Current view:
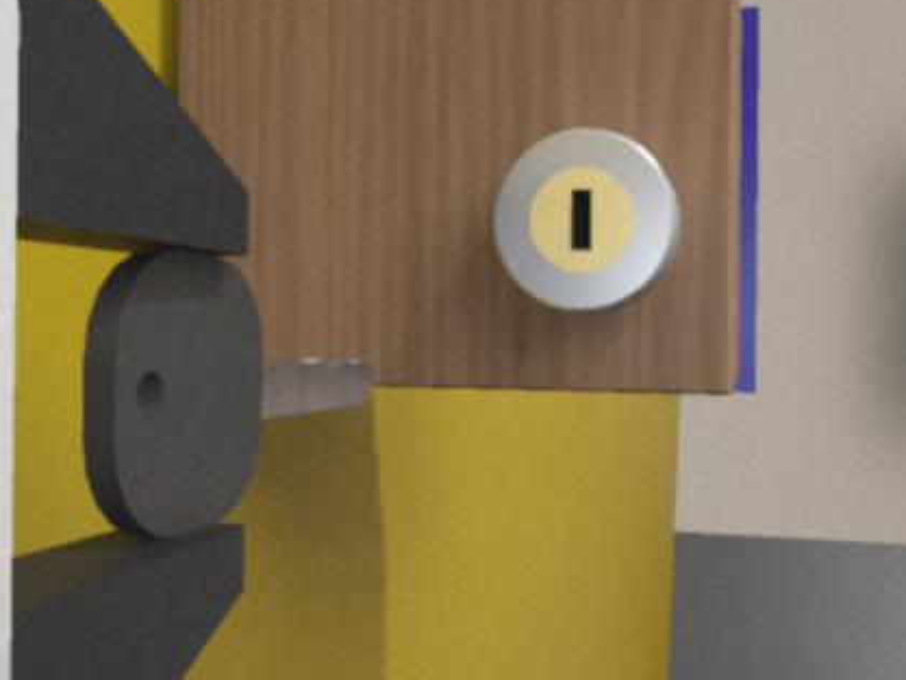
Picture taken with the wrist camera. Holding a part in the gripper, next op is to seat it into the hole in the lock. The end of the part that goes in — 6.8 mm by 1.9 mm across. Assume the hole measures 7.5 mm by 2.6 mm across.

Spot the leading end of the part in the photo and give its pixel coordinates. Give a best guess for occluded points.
(366,374)

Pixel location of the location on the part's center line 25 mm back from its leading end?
(277,382)

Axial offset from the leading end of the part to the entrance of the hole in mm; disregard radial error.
Hard to tell from nearly end-on: about 0 to 6 mm. A look from the side would help.

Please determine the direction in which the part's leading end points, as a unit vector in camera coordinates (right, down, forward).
[0.27, 0.01, 0.96]

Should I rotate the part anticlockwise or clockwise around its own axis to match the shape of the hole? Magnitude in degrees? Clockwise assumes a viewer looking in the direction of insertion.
0°

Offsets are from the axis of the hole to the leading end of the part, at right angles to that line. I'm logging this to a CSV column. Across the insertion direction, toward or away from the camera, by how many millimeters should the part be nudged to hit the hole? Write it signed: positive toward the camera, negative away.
25.9

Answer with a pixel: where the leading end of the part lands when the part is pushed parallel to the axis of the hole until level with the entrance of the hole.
(367,374)

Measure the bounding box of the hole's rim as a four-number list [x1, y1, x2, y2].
[570, 188, 592, 251]

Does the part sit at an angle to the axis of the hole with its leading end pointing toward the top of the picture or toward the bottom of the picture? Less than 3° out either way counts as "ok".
ok

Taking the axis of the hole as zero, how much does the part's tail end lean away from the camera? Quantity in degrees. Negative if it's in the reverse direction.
1

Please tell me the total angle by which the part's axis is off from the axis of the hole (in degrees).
1
